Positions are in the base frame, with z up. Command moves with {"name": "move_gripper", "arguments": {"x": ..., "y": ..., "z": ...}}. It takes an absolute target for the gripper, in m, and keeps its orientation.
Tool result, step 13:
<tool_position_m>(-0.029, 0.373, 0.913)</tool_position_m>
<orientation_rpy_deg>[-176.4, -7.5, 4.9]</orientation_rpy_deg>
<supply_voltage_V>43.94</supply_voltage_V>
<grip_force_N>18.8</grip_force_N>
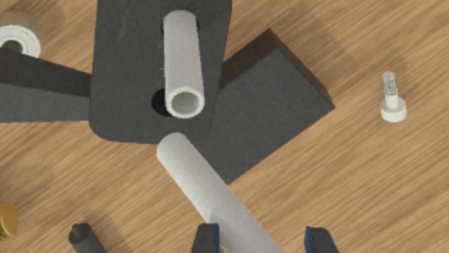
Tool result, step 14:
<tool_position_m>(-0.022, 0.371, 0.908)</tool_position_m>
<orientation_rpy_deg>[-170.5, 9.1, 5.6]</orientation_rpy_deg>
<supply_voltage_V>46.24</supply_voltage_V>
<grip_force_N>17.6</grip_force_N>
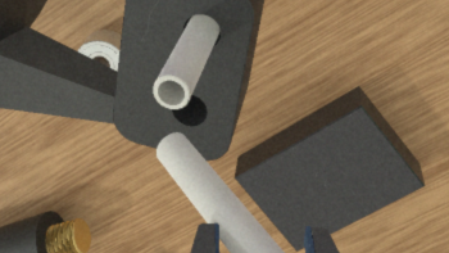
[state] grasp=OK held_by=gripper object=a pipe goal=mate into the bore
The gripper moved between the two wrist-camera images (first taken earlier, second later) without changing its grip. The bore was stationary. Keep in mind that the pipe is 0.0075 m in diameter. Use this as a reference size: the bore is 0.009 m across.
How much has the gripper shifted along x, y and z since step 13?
(0.007, -0.002, -0.005)
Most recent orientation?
[-170.5, 9.1, 5.6]
